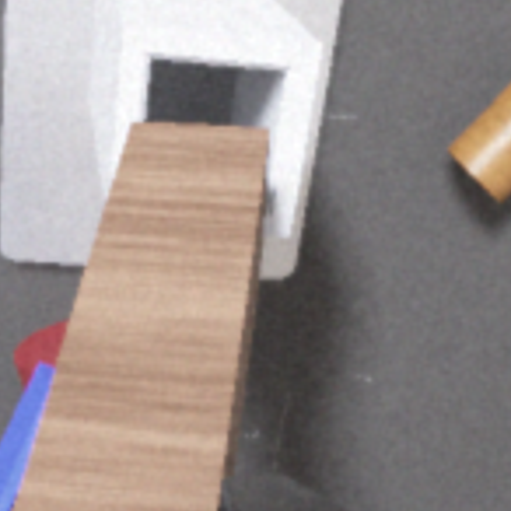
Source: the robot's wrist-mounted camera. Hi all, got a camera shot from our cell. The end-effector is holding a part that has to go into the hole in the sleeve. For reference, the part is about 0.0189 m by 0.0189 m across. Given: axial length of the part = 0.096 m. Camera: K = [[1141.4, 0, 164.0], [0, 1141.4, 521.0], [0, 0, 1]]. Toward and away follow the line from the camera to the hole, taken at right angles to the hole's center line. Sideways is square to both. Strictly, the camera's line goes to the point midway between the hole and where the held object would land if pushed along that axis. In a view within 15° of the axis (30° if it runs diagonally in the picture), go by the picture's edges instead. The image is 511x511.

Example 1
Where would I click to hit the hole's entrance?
[211, 137]
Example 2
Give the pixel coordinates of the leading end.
[199, 187]
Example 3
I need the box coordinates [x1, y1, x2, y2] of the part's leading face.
[130, 120, 270, 248]
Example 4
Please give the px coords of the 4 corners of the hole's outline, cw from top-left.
[150, 59], [288, 72], [267, 209], [137, 199]
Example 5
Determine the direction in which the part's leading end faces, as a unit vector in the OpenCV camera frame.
[0.13, -0.73, 0.67]
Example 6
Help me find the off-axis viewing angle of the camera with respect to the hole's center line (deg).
16
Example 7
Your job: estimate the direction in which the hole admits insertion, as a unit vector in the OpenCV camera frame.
[-0.09, -0.54, 0.84]
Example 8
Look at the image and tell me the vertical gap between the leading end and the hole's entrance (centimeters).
0.82
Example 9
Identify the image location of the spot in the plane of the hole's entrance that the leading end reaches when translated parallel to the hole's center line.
[192, 170]
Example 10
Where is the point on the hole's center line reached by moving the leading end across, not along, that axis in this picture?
[218, 153]
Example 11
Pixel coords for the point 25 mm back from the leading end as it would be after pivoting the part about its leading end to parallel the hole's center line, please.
[222, 248]
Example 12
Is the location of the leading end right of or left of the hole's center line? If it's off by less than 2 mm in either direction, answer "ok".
Left
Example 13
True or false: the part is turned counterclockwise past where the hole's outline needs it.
True
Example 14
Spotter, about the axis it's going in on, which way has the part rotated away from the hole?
Counterclockwise
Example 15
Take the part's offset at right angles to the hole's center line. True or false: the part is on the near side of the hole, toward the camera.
False
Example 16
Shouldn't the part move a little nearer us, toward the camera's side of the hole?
Yes
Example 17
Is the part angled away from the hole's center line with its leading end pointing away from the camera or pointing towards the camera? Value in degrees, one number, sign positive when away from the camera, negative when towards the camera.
-9
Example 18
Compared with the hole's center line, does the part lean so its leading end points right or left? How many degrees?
18° right
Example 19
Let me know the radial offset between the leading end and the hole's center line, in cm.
0.53
